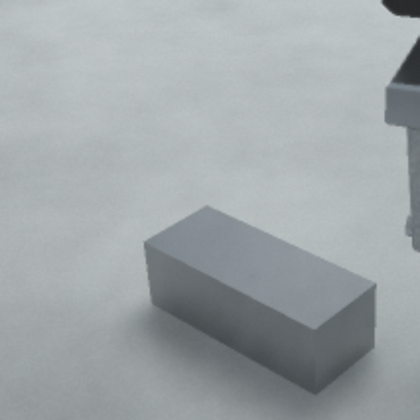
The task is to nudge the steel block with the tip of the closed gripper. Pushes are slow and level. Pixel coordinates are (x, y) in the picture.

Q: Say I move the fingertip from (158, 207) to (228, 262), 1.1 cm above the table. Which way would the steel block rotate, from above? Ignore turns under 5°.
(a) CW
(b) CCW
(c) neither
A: c
